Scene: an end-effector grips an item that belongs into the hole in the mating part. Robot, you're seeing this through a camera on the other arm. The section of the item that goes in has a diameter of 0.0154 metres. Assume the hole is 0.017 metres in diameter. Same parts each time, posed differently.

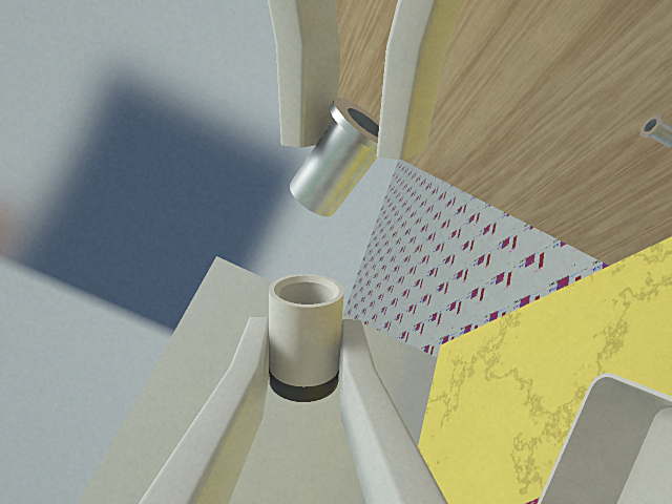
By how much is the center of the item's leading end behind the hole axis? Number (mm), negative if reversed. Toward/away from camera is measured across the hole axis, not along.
1.8
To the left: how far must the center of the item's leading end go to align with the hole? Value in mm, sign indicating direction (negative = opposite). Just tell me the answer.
1.0
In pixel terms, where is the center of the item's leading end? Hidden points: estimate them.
[312, 197]
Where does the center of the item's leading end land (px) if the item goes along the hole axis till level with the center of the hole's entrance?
[309, 286]
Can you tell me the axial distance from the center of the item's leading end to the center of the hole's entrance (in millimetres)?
28.5

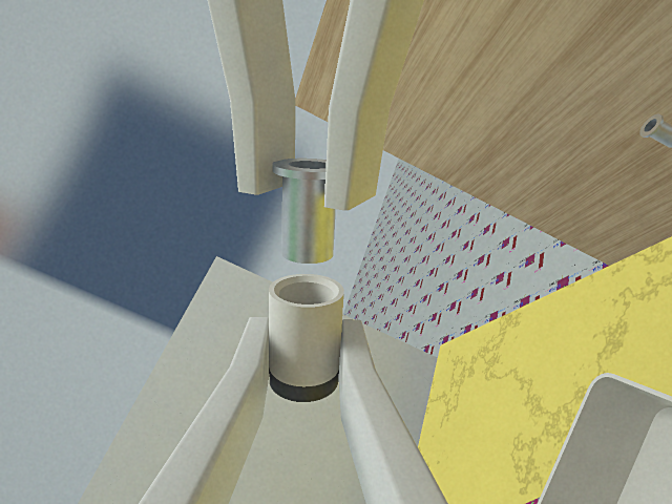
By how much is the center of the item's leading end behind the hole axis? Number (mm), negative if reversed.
0.0
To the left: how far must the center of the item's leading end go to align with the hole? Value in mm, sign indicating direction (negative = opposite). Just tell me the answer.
0.0
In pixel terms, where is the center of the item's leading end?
[307, 253]
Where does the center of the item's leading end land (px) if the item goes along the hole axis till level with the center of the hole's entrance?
[306, 289]
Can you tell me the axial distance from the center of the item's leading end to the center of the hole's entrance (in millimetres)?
11.8
